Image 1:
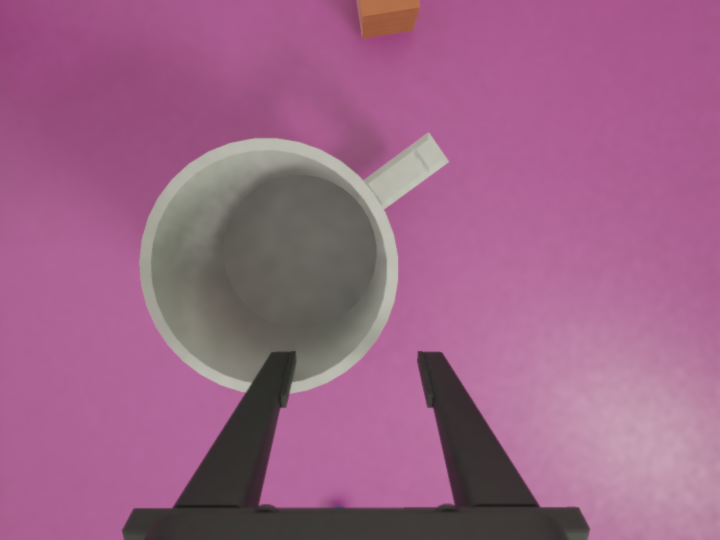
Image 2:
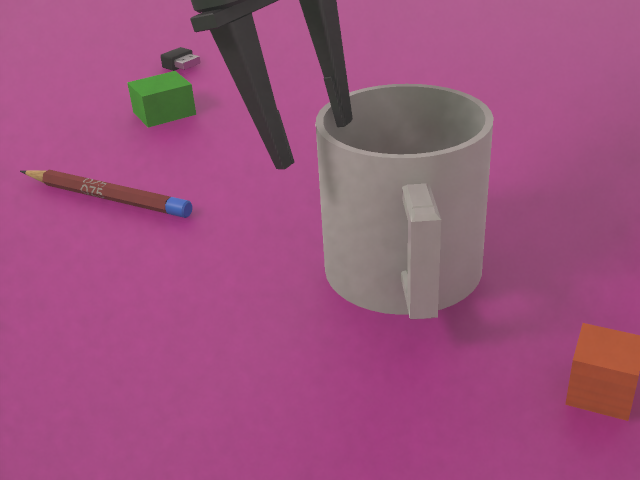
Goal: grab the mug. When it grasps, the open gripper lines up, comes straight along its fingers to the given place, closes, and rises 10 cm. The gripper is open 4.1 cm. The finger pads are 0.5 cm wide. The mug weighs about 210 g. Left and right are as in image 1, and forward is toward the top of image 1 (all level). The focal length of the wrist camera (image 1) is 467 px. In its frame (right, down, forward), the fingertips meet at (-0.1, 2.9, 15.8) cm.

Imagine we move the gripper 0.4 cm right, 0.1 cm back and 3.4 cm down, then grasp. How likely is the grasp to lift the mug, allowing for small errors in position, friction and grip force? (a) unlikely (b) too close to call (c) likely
a
